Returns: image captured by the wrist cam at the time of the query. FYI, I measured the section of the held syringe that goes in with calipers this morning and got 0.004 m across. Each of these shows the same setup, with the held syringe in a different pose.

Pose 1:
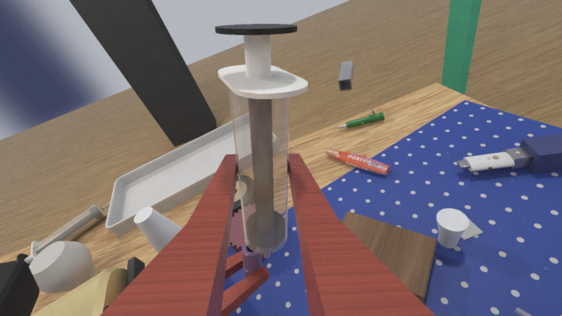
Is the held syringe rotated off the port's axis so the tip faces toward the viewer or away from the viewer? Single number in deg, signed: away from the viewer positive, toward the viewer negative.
0
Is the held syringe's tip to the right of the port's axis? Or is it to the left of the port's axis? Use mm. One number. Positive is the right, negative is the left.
8.1
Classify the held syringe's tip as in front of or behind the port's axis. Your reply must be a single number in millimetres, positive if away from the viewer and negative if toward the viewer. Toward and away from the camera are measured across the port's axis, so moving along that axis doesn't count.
-6.5
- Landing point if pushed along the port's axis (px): [267, 257]
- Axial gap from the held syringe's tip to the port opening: 1.1 mm

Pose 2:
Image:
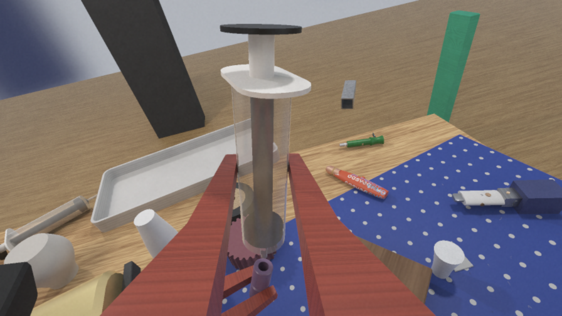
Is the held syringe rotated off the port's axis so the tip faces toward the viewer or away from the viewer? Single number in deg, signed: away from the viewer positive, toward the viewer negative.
2
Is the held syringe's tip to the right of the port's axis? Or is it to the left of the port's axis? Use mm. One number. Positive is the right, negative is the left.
-0.8
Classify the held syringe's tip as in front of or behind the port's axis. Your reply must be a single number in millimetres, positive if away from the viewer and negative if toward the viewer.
-1.0
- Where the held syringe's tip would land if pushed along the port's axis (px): [261, 267]
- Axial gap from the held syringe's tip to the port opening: 9.4 mm

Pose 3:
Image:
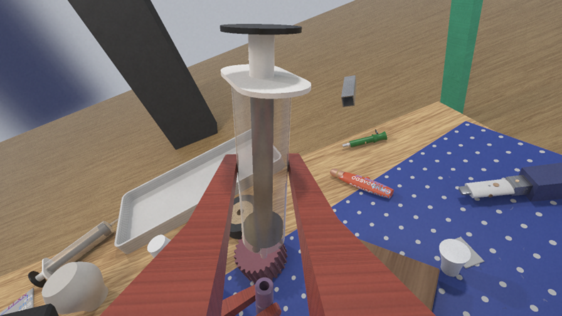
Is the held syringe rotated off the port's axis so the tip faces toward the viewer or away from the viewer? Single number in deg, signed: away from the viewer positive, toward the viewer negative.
0
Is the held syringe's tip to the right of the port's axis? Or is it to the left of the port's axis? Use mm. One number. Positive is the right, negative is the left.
0.0
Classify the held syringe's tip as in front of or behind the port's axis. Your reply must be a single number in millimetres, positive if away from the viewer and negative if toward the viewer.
0.0
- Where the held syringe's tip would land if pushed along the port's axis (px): [264, 285]
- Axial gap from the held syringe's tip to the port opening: 25.7 mm

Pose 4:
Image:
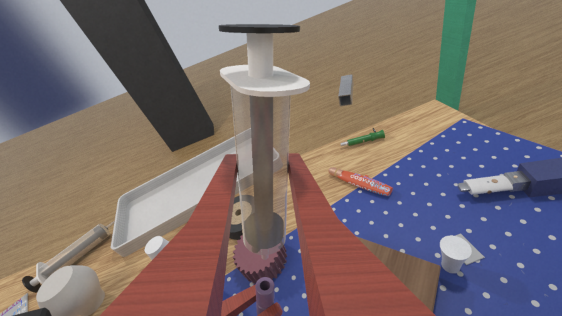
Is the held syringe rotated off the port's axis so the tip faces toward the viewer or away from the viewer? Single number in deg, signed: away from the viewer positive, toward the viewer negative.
-1
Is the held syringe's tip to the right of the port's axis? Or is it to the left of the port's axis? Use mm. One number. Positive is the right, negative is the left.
0.2
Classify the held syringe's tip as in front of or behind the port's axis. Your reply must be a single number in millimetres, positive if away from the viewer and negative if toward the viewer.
0.5
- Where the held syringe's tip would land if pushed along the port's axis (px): [265, 284]
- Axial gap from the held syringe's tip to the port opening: 23.3 mm

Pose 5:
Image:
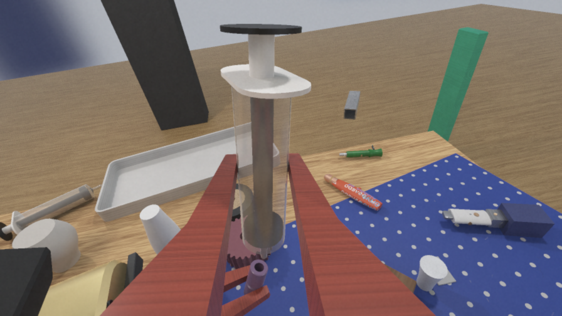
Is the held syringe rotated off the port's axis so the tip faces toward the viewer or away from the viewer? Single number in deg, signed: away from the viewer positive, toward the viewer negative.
3
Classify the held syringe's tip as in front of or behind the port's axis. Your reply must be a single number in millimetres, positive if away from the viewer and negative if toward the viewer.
-7.8
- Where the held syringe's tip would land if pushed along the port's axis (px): [257, 279]
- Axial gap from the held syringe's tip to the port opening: 20.2 mm

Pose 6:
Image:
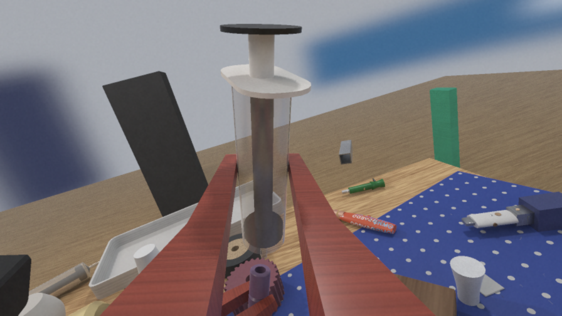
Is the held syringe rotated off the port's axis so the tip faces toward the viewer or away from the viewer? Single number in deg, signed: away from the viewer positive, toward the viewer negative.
21
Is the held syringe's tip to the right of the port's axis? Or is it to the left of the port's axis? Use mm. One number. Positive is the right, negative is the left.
1.4
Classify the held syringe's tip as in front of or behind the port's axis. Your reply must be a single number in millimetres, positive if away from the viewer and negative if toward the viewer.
1.1
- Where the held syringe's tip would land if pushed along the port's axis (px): [263, 268]
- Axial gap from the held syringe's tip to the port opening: 7.1 mm

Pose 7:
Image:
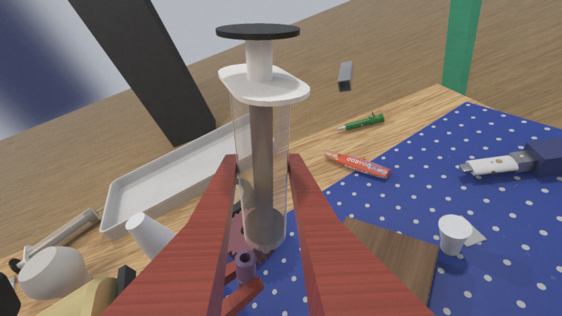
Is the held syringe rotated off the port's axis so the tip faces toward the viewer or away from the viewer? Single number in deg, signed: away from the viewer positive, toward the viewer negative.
3
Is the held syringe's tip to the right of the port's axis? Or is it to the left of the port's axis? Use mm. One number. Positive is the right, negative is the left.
10.9
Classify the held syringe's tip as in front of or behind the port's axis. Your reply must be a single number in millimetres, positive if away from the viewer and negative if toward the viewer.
2.9
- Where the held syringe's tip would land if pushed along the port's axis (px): [265, 251]
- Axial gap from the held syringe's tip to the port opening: 0.2 mm

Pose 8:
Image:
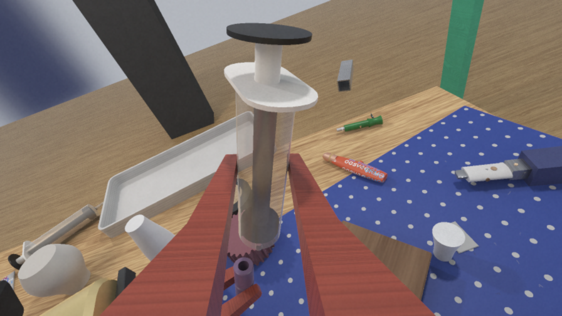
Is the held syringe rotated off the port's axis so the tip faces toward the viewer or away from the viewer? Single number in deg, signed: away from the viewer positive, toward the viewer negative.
4
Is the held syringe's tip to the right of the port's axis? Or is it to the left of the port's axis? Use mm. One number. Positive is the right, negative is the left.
8.3
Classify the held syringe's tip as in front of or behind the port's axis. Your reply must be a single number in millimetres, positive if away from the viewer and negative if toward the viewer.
5.1
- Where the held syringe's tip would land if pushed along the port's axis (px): [258, 256]
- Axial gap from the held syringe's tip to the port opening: 6.7 mm
